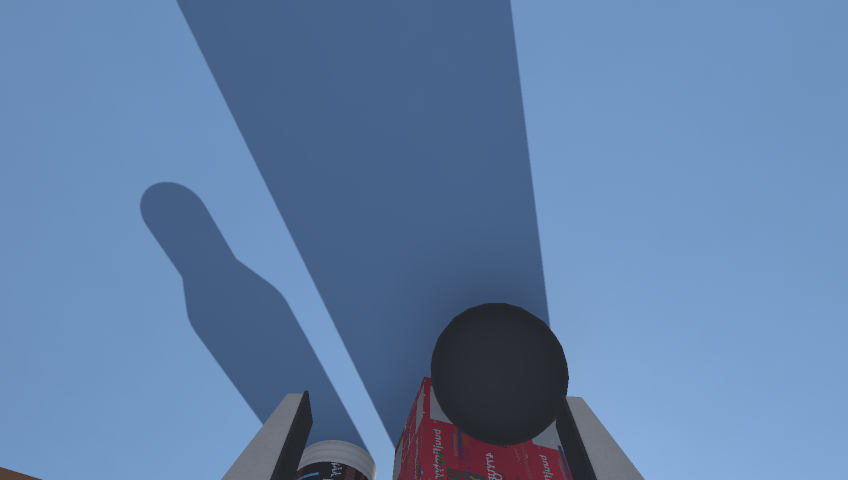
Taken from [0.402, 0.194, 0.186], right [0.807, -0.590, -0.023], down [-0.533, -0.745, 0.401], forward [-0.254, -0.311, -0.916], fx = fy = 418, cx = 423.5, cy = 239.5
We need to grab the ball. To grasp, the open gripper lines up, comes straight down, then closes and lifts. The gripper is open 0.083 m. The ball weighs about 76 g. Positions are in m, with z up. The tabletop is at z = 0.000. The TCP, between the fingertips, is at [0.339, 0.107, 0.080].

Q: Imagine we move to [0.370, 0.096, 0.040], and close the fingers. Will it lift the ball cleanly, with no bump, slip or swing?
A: No.
